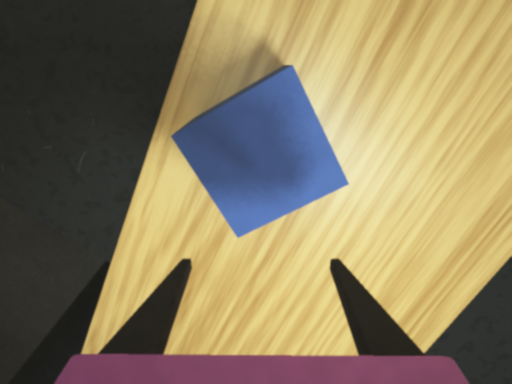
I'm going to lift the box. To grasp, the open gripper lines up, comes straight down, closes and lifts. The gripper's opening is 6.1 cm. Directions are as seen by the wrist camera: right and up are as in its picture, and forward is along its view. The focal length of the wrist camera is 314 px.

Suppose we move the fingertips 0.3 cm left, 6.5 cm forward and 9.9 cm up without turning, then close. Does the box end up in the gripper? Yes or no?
No

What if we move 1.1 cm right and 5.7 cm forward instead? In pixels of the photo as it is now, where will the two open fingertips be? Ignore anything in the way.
(228, 242) and (326, 242)
